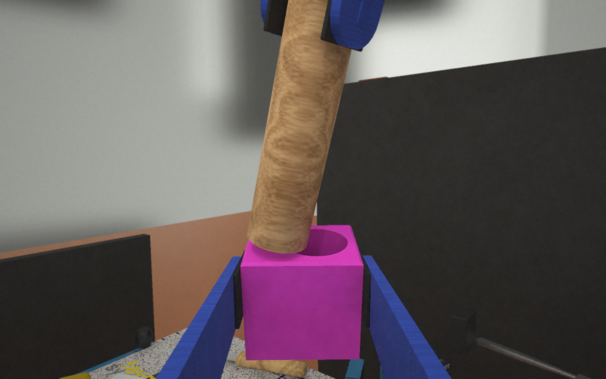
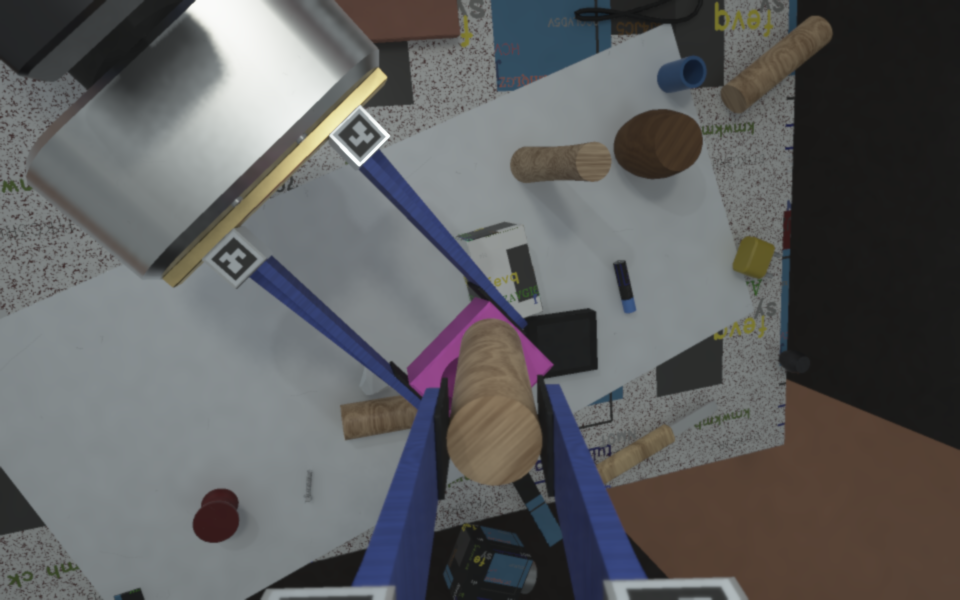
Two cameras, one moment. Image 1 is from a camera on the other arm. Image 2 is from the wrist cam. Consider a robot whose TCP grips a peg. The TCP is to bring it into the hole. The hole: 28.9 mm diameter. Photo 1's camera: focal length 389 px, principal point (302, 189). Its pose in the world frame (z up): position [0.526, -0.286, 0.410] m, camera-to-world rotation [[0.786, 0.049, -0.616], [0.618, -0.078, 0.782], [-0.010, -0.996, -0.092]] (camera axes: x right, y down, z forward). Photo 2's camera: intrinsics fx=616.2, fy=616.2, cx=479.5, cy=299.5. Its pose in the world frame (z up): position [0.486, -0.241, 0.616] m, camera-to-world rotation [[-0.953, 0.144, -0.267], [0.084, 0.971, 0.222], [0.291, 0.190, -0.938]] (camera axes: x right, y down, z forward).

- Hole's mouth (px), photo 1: (315, 241)
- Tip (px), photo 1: (277, 238)
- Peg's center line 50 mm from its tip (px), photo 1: (300, 125)
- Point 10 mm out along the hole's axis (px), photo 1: (316, 221)
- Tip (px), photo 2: (491, 348)
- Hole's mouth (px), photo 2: (473, 385)
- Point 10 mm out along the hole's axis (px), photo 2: (476, 390)
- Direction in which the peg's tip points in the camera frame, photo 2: [0.01, -0.19, 0.98]
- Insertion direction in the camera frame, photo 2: [-0.14, -0.05, 0.99]
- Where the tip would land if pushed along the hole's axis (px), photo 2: (489, 346)
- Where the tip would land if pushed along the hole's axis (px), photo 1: (277, 248)
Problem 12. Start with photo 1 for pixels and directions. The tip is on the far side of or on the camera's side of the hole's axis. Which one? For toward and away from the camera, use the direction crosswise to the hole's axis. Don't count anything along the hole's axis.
Camera's side
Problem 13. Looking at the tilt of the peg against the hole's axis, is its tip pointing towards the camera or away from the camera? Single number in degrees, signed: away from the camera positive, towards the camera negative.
+1
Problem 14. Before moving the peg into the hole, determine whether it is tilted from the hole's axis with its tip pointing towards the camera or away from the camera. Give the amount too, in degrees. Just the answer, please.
Away, 1°
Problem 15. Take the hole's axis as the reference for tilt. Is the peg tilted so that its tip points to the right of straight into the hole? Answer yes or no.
no
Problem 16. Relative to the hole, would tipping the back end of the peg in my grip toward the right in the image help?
No
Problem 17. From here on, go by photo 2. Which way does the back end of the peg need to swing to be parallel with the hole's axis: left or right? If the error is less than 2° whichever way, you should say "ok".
Right
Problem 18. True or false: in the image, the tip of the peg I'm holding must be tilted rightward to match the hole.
False
